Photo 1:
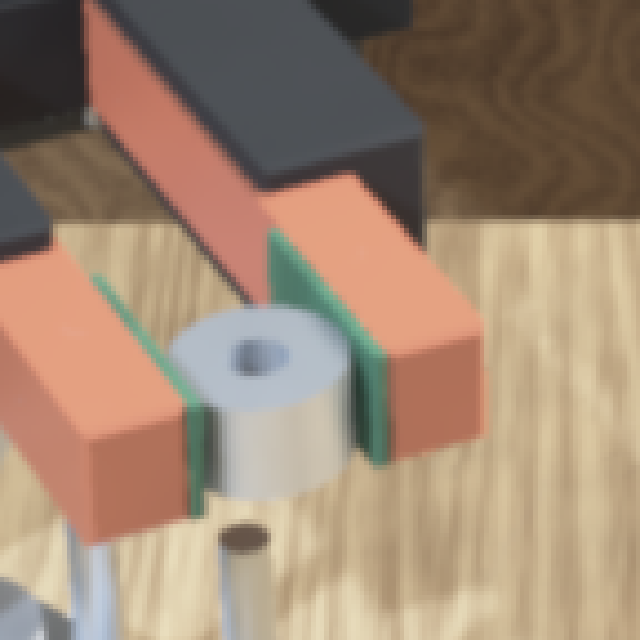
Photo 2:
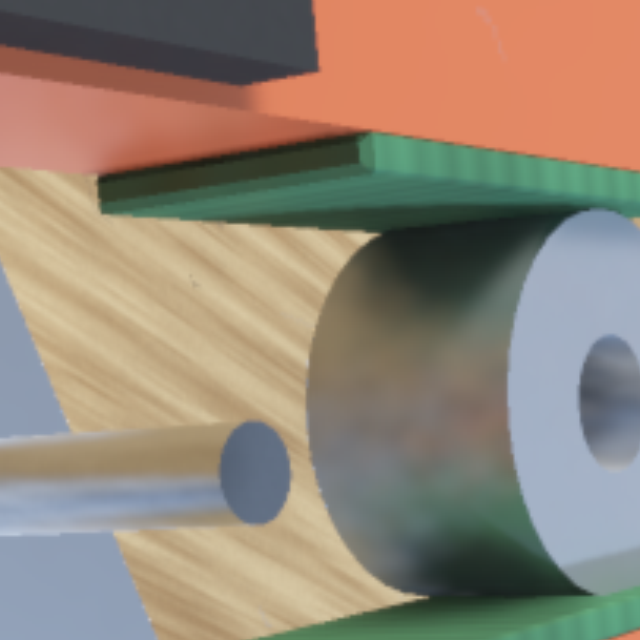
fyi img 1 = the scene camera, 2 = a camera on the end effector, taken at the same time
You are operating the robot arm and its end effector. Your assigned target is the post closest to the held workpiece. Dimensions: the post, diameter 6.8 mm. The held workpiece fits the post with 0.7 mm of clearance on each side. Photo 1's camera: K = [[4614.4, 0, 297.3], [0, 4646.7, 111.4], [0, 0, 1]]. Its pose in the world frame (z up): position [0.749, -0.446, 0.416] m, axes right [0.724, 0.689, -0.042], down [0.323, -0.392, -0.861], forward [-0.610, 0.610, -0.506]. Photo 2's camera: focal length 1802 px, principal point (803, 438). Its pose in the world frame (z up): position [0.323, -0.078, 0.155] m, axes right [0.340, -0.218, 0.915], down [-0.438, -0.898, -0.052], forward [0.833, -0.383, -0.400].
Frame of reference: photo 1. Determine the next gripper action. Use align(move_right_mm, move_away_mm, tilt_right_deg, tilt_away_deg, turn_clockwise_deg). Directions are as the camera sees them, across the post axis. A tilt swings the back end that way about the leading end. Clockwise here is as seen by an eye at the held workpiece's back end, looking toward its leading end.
align(-3.2, -0.7, 1, 1, 0)
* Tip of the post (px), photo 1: (244, 538)
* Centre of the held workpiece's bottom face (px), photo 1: (264, 448)
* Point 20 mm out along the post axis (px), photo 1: (236, 405)
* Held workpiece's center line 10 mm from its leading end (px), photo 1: (259, 381)
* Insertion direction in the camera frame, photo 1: [0.04, 0.86, 0.51]
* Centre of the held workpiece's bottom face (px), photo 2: (422, 411)
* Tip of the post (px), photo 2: (256, 472)
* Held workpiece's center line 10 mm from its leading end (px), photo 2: (561, 405)
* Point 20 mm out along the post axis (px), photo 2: (519, 458)
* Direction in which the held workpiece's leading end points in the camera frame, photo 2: [-0.92, 0.03, 0.40]
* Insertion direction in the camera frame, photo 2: [-0.91, 0.05, 0.40]
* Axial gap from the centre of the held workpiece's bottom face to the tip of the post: 12.9 mm
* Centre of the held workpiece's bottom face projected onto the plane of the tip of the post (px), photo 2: (257, 422)
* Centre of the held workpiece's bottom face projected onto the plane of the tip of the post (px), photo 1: (269, 533)
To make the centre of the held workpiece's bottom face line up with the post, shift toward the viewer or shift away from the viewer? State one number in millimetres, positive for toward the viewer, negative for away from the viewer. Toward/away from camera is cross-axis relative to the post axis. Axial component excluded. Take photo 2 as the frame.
0.4
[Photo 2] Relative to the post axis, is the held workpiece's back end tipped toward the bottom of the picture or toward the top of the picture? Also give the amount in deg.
Down, 1°
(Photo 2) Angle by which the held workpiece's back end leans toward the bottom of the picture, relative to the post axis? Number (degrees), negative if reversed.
1
